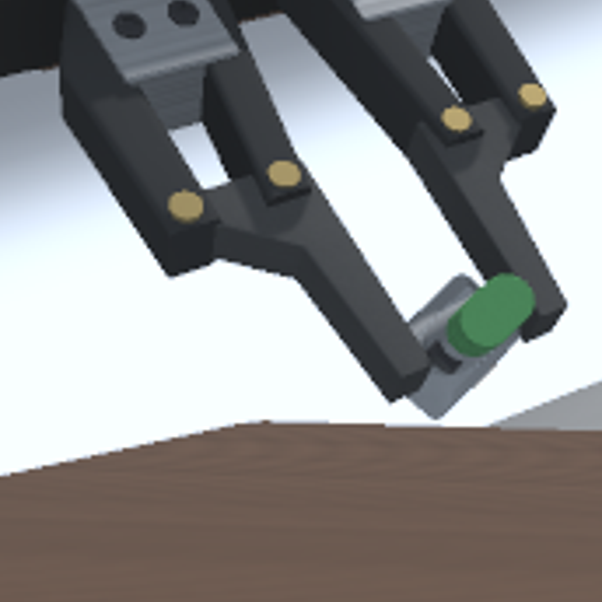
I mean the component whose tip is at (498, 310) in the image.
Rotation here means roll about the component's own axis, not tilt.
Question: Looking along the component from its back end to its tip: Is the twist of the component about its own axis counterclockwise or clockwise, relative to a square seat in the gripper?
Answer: clockwise
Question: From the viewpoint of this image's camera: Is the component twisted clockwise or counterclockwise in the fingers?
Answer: counterclockwise
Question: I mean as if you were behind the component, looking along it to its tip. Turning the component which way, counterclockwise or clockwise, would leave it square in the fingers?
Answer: counterclockwise
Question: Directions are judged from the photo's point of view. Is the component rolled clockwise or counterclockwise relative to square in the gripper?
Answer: counterclockwise
